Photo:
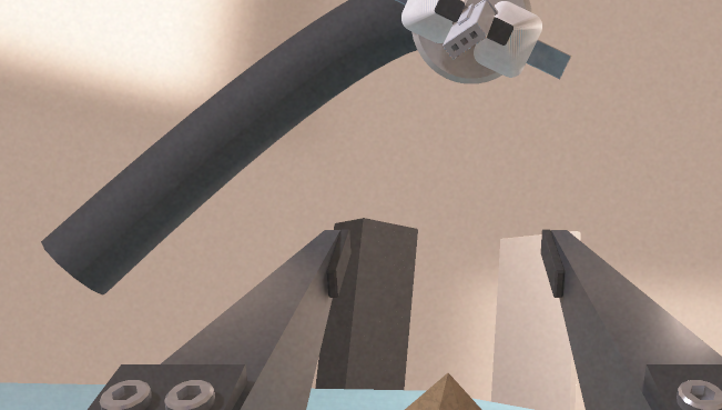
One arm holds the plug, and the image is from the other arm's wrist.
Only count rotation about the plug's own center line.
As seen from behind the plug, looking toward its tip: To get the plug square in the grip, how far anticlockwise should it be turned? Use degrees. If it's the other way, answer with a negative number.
-30
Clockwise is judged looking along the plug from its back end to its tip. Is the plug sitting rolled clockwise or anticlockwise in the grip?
Anticlockwise
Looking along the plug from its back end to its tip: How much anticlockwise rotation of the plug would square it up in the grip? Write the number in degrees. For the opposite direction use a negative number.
-30
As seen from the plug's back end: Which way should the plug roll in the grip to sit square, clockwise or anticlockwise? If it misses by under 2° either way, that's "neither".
Clockwise
